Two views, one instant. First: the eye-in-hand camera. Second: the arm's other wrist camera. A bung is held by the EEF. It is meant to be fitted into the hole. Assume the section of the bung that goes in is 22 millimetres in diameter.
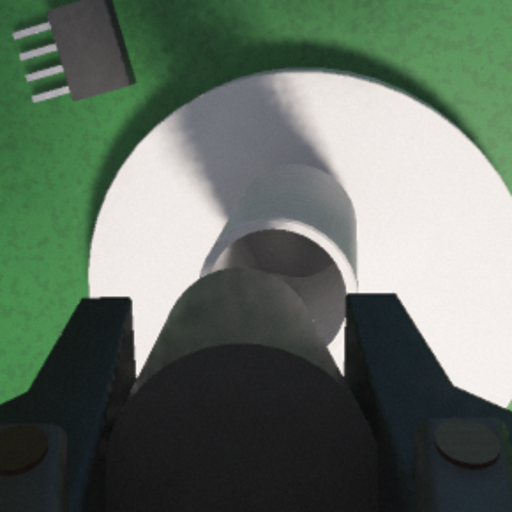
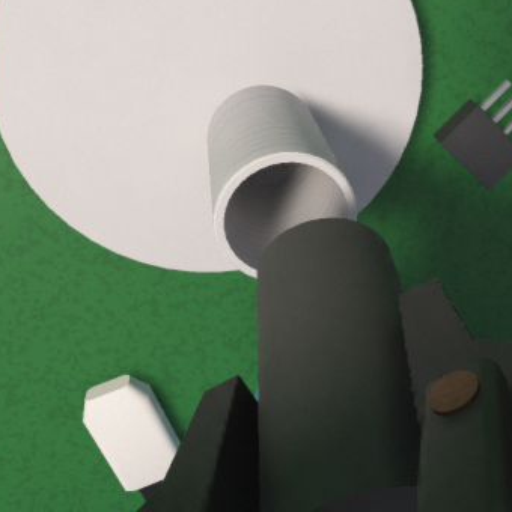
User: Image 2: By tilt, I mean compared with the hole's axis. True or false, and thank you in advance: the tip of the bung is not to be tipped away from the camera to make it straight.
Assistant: False

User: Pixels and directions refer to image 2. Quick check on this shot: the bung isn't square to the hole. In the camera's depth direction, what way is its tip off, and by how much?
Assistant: Toward the camera, 10°

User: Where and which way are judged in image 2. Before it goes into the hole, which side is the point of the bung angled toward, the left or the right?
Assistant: It's angled toward the right.

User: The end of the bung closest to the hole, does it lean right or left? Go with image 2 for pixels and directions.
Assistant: It leans right.

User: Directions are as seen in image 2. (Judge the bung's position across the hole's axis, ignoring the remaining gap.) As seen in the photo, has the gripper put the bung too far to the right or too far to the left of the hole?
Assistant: It has put it too far to the right.
